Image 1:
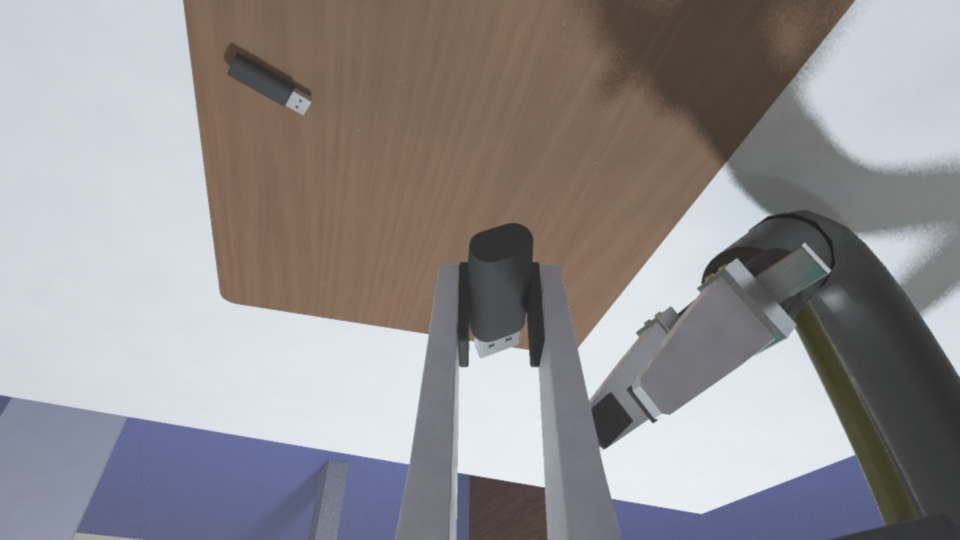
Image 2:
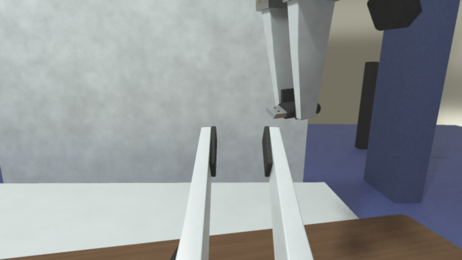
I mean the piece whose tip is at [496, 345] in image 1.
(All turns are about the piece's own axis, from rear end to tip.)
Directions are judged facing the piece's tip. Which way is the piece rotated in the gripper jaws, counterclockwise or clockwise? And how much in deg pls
clockwise, 23°
